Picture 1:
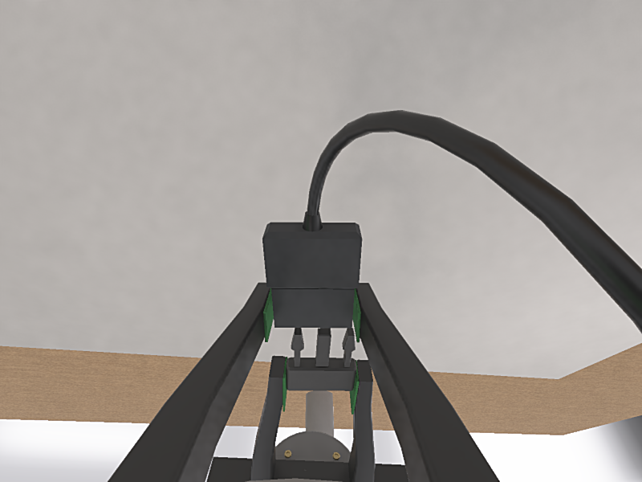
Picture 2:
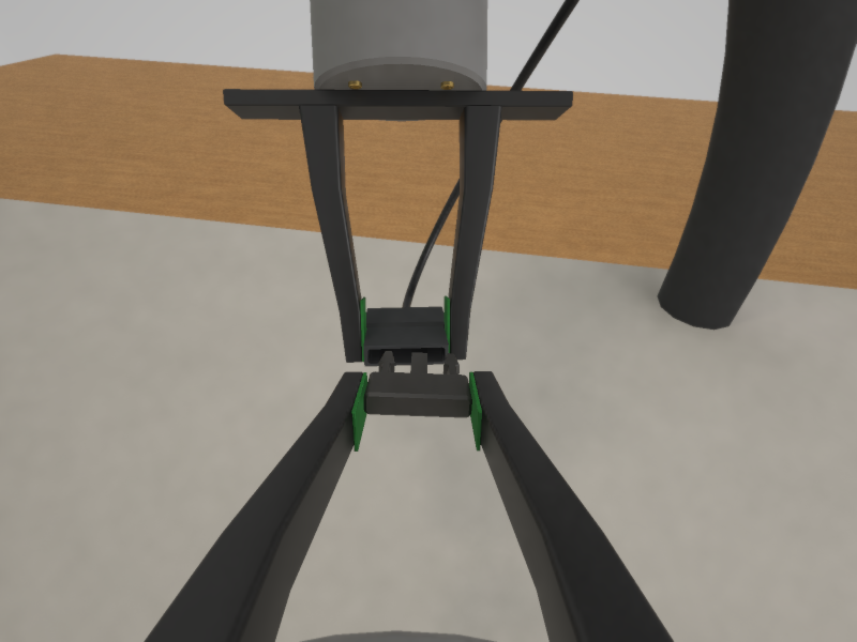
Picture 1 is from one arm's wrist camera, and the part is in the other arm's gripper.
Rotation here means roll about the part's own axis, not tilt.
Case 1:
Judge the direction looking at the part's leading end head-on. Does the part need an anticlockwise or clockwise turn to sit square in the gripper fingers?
Clockwise

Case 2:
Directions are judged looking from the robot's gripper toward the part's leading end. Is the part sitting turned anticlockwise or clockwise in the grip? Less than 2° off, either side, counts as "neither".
Clockwise
